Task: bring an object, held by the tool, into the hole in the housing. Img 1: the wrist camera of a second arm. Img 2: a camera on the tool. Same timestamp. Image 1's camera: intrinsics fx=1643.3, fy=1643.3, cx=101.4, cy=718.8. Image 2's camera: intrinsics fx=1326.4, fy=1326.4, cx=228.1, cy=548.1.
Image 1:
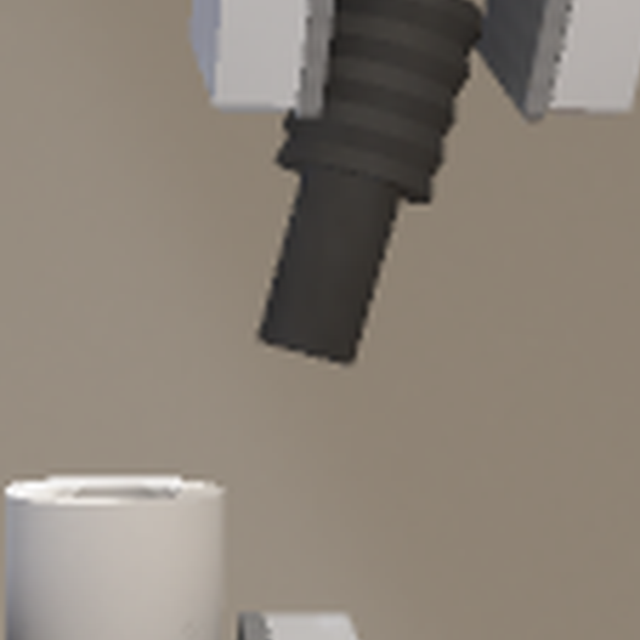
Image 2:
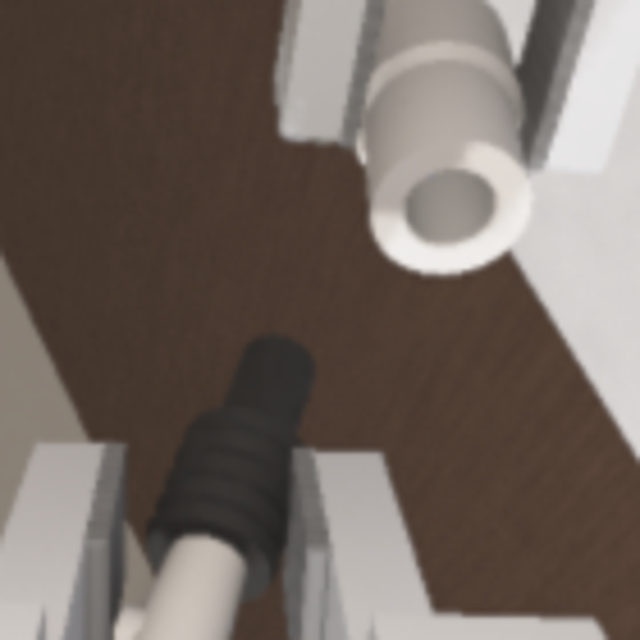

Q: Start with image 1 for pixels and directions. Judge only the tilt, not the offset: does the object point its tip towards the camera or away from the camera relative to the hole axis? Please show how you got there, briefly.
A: If it were straight, the object would be seen about 88° from end-on
It's seen about 91° from end-on
Its rear end leans 91 - 88 = 3° away from the camera, so its tip points towards the camera
Final answer: Towards
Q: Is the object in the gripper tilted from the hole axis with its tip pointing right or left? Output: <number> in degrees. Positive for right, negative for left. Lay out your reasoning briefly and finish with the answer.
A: Tip at [304, 353]
30 mm back along its center line: [393, 37]
If it were straight, that would be at [314, 25]
The difference has a component of 80.1 px right
At about 10.74 px/mm, that's 80.1 / 10.74 = 7.5 mm
Its rear end leans asin(7.5 / 30) = 14° that way, so its tip points left
Final answer: -14
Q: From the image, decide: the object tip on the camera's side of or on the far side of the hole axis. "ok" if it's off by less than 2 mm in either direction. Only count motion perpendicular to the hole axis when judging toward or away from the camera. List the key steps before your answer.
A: Image 1: tip at [304, 353], hole at [114, 490]
Image 2: tip at [279, 363], hole at [450, 210]
Let g be the gap along the axis, d the offset away from image 1's camera, and s the offset to the right in image 1
s ≈ 17.5 mm
In image 1 it looks 13.3 mm out along the axis: 0.99 g + 0.12 d - 0.01 s = 13.3
In image 2 it looks 14.4 mm out along the axis: 0.61 g + 0.72 d - 0.35 s = 14.4
Solving: g = 11.3 mm, d = 18.9 mm
Final answer: Far side
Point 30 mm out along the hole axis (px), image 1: [115, 135]
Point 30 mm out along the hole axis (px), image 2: [477, 378]
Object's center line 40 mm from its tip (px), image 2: [192, 606]
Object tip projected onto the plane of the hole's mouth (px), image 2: [278, 305]
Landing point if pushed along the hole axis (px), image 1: [300, 467]
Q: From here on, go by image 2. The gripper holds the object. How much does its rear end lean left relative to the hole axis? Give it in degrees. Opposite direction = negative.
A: 14
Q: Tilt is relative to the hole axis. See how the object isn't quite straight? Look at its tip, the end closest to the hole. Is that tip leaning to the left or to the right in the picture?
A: Right
